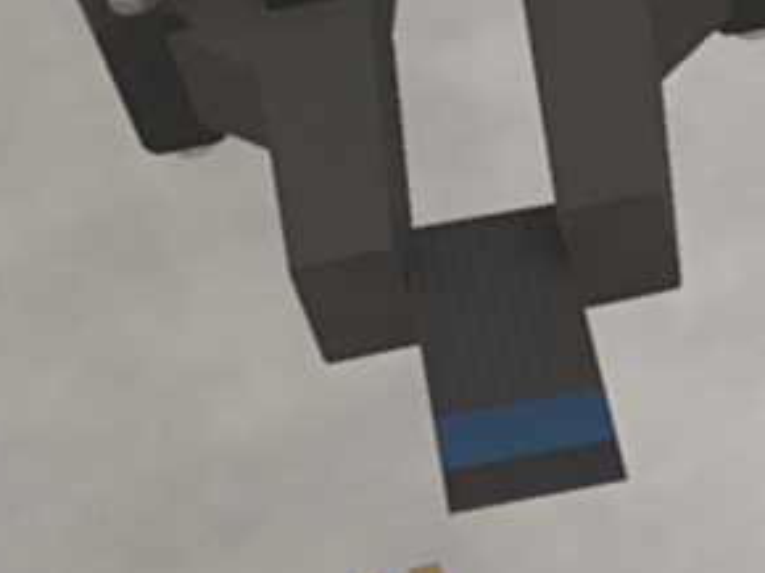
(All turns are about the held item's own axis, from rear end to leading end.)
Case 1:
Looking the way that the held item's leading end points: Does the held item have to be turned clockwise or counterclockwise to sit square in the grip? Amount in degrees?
Clockwise, 5 degrees
